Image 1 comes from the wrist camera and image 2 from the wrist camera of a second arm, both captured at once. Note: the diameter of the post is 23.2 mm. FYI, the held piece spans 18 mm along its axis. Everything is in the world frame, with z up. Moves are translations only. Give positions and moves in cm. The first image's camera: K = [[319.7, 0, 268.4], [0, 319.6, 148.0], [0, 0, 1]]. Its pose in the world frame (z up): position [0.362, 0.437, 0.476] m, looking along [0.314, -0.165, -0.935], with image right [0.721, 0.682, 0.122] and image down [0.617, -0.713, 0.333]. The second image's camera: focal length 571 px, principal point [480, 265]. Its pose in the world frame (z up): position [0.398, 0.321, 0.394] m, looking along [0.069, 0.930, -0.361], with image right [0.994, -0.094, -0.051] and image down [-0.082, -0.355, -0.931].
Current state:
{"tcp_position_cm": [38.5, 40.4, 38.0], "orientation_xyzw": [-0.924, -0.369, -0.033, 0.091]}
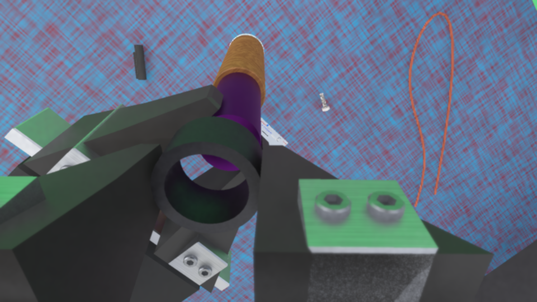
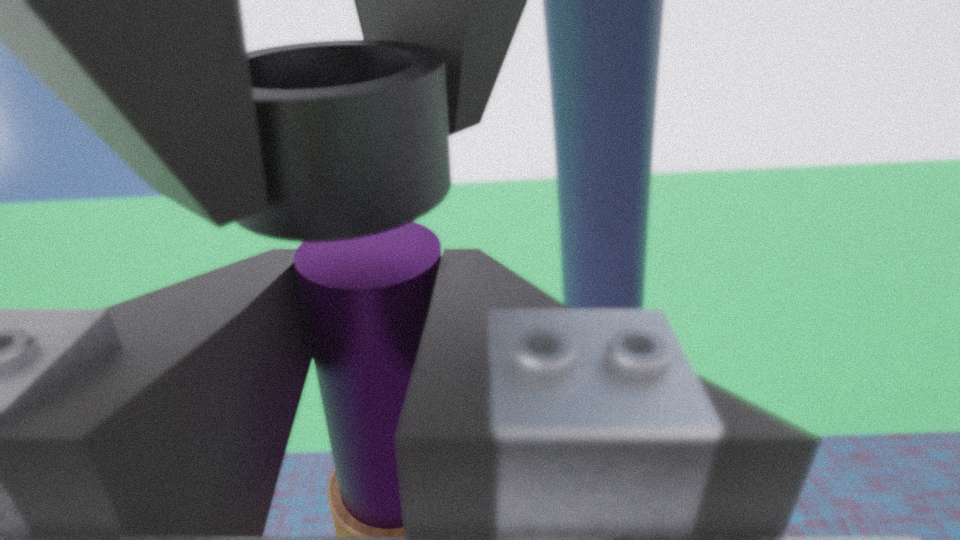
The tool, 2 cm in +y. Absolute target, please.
[38.5, 42.4, 38.0]
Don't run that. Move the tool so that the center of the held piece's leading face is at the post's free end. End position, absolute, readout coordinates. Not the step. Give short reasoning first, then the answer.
Now at [38.5, 40.4, 38.0]
Move by [0.2, 0.4, -1.1]
x: 38.5 + 0.2 = 38.7
y: 40.4 + 0.4 = 40.8
z: 38.0 - 1.1 = 36.9
So: [38.7, 40.8, 36.9]
